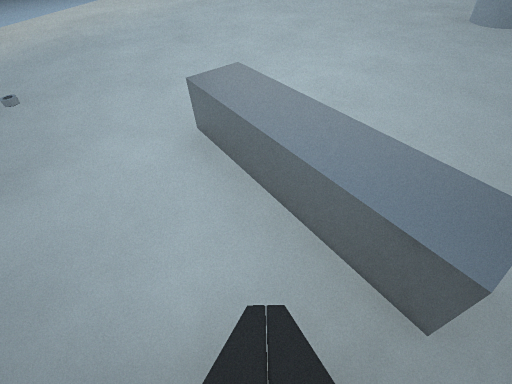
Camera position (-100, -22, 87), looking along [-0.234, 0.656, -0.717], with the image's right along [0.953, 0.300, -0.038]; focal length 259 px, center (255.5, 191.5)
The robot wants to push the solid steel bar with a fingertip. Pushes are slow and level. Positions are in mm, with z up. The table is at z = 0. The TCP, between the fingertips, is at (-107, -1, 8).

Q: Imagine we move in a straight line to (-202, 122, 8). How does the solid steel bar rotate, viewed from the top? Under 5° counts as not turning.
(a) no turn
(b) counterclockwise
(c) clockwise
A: a
